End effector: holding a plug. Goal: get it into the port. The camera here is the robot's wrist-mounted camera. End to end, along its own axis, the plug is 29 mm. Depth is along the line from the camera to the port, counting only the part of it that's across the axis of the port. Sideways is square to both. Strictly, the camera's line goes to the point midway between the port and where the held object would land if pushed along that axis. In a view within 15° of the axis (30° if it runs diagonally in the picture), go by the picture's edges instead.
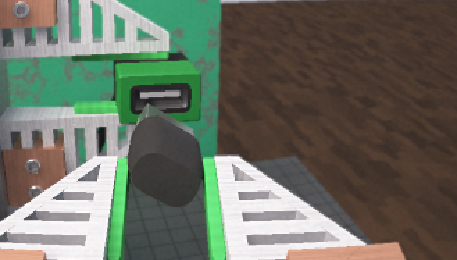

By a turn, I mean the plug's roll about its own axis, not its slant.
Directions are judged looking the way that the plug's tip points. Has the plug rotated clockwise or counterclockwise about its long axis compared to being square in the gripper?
clockwise

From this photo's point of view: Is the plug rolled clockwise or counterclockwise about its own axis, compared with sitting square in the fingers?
clockwise

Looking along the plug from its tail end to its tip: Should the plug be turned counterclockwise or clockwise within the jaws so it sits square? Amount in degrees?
counterclockwise, 31 degrees
